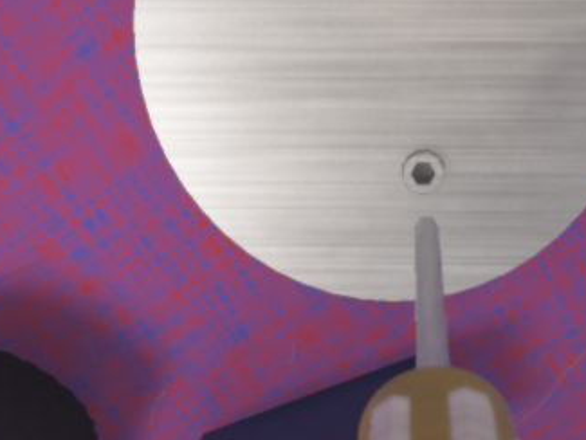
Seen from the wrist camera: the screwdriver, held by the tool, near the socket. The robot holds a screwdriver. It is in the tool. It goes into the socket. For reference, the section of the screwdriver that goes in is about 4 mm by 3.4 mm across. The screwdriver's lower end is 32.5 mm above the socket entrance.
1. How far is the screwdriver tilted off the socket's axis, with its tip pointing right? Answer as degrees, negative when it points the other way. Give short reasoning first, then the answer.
Tip at x=426, y=226
50 mm back along its center line: x=431, y=332
If it were straight, that would be at x=425, y=345
The difference has a component of 6.0 px right
At about 7.74 px/mm, that's 6.0 / 7.74 = 0.8 mm
Its back end leans asin(0.8 / 50) = 1° that way, so its tip points left
Answer: -1

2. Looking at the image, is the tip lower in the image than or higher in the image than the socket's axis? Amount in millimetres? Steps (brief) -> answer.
Tip at x=426, y=226, socket at x=423, y=173
Gap along the axis ≈ 32.5 mm
Pushed straight in, it lands at x=426, y=173
Its miss has a component of 0.2 px toward the top of the picture
Scale that way ≈ 5.4 px/mm
Offset = 0.2 / 5.4 = 0.0 mm
Answer: 0.0 mm

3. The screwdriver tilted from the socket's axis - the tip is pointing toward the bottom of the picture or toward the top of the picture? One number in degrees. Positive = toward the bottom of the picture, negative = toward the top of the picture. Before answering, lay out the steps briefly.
Tip at x=426, y=226
50 mm back along its center line: x=431, y=332
If it were straight, that would be at x=425, y=345
The difference has a component of 13.4 px toward the top of the picture
At about 7.27 px/mm, that's 13.4 / 7.27 = 1.8 mm
Its back end leans asin(1.8 / 50) = 2° that way, so its tip points toward the bottom of the picture
Answer: 2
